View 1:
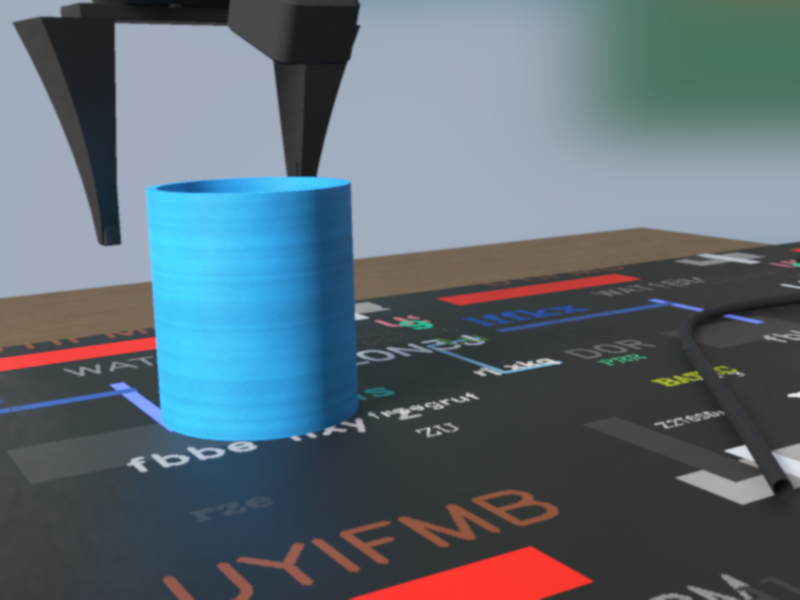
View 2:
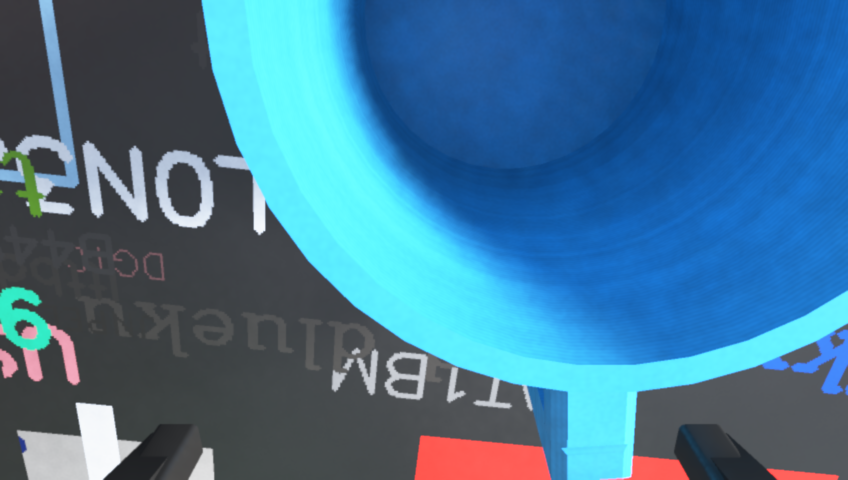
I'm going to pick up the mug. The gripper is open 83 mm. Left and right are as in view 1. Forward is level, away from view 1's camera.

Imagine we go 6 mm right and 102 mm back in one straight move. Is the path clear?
No
